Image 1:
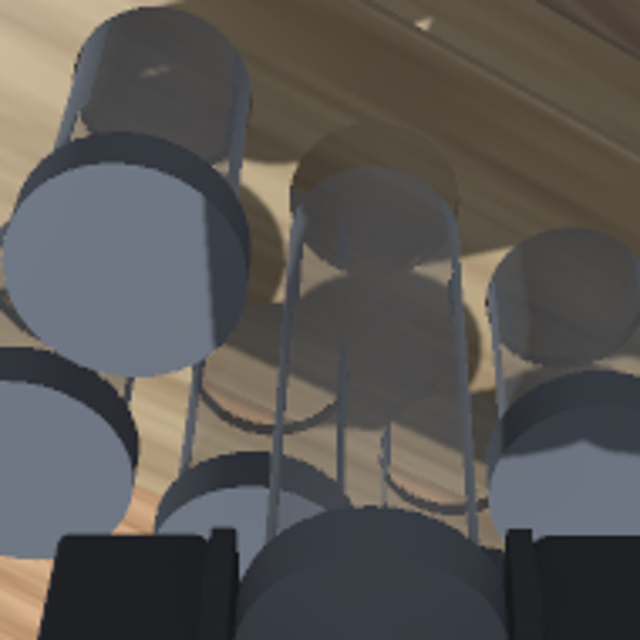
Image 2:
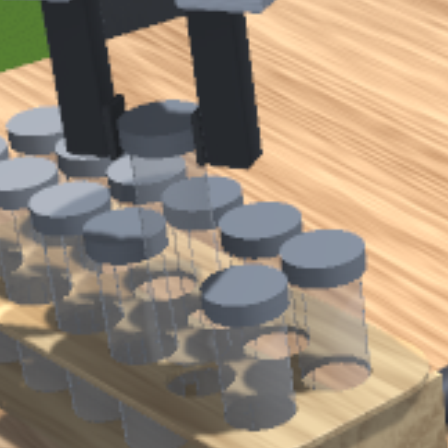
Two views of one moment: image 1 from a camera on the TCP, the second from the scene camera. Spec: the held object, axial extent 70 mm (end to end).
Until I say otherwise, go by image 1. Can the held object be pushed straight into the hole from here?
Yes. It's lined up and straight, so slide it straight in.
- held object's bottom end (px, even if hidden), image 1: (374, 240)
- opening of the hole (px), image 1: (374, 202)
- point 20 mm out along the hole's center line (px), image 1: (374, 292)
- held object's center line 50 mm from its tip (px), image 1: (372, 515)
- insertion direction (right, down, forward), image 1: [-0.03, -0.67, 0.74]
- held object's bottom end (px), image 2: (196, 350)
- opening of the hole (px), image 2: (200, 378)
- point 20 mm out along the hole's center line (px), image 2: (191, 315)
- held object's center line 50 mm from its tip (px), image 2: (171, 186)
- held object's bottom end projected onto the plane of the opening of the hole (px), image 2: (200, 378)
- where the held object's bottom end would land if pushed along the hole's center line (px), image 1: (374, 201)
